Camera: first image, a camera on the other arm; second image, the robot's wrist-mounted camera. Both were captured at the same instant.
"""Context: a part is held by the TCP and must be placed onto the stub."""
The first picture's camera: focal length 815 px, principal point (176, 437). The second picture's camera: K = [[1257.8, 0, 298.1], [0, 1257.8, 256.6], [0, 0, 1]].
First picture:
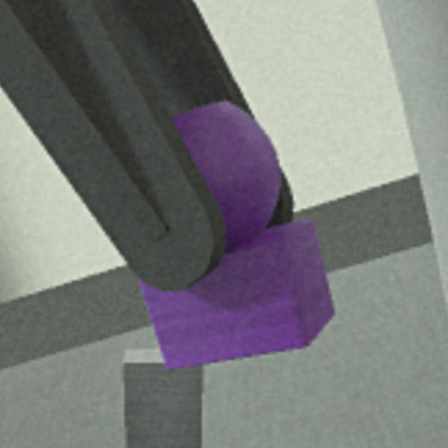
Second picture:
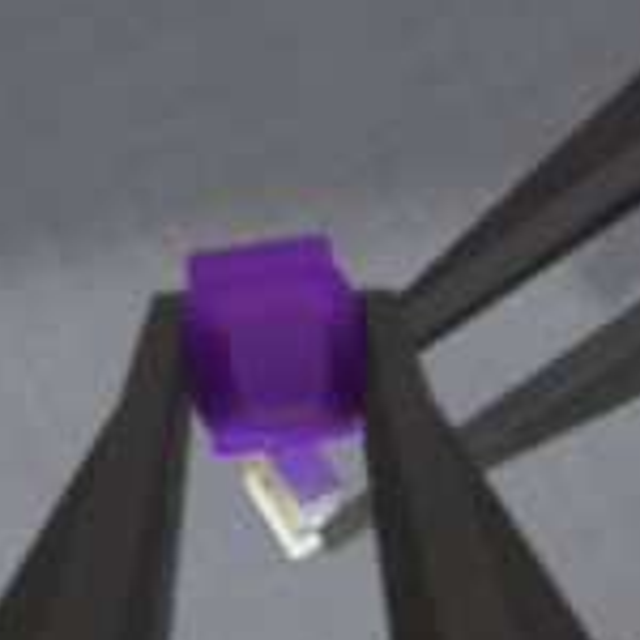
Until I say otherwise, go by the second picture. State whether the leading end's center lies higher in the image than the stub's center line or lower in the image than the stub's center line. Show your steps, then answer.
Leading end at (266, 337), stub at (295, 455)
Gap along the axis ≈ 4.4 mm
Pushed straight on, it lands at (267, 346)
Its miss has a component of 108.8 px toward the top of the picture
Scale that way ≈ 7.31 px/mm
Offset = 108.8 / 7.31 = 14.9 mm
=> higher
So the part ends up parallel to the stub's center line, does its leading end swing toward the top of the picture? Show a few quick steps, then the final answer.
Leading end at (266, 337)
30 mm back along its center line: (276, 352)
If it were straight, that would be at (265, 266)
The difference has a component of 81.5 px toward the bottom of the picture
At about 8.74 px/mm, that's 81.5 / 8.74 = 9.3 mm
Its rear end leans asin(9.3 / 30) = 18° that way, so its leading end points toward the top of the picture
=> no
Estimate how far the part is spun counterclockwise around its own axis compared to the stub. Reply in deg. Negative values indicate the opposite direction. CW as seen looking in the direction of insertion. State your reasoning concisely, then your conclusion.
Across its leading end, its midline runs from (200, 347) to (332, 327)
Matched to the stub, that would run from (210, 374) to (323, 301)
So it's rolled about 24° clockwise
=> -24
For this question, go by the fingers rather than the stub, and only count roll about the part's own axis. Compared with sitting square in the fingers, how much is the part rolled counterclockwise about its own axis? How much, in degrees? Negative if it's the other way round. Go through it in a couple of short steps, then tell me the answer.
Across its leading end, its midline runs from (200, 347) to (332, 327)
Square in the fingers, that would run from (199, 339) to (333, 336)
So it's rolled about 7° counterclockwise
=> 7
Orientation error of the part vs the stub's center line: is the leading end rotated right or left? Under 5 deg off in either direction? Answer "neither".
neither
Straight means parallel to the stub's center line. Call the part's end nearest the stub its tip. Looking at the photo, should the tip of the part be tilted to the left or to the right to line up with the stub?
To the right.
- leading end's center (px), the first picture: (251, 342)
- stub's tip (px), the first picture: (163, 356)
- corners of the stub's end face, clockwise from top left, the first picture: (124, 349), (201, 349), (203, 363), (123, 363)
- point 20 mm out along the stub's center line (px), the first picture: (162, 240)
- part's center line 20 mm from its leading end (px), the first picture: (219, 222)
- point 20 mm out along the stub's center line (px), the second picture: (298, 425)
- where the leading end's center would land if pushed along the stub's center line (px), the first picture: (250, 366)
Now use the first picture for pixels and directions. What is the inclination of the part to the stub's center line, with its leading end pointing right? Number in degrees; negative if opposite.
17
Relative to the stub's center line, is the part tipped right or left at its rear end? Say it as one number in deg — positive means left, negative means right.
17
